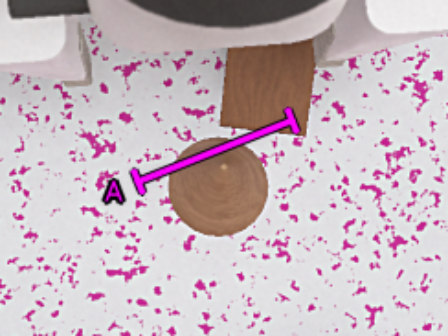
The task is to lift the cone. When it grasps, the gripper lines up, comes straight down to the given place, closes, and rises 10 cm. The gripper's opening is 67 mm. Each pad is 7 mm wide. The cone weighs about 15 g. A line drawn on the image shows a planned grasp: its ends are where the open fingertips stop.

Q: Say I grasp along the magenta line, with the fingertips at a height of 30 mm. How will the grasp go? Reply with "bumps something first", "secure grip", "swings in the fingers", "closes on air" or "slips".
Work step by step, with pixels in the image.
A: Open fingertips: (138, 181) and (292, 120)
Way in: clear.
The fingers overlap it by 5 mm from their tips.
They meet a corner or a slope.
That's too steep for friction to hold.
Answer: slips
